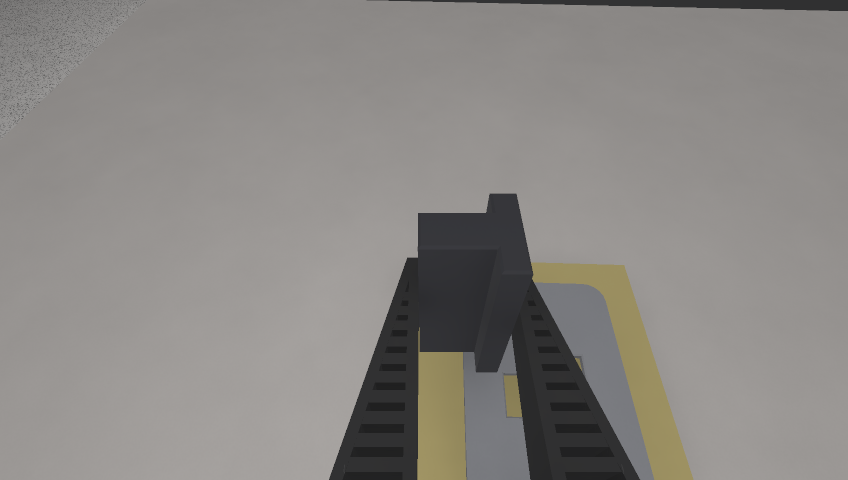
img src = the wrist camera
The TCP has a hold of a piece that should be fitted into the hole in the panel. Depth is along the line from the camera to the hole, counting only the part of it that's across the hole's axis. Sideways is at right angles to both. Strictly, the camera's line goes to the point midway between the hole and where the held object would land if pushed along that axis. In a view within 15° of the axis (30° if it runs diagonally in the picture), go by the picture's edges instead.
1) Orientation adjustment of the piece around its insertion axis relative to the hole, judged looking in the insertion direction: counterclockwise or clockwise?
clockwise

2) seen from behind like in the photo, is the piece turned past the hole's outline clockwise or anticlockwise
anticlockwise

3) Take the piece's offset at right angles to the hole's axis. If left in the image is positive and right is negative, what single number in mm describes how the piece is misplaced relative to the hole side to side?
+40 mm

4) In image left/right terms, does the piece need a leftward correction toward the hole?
No

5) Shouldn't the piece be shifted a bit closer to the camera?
Yes

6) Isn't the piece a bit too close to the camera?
No

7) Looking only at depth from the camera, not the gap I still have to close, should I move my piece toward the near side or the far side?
Toward the near side.

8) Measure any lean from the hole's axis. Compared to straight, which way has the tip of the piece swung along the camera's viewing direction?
Toward the camera

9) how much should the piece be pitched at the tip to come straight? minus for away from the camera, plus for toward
-2°

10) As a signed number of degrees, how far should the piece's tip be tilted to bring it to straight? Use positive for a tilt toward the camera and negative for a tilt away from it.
-2°
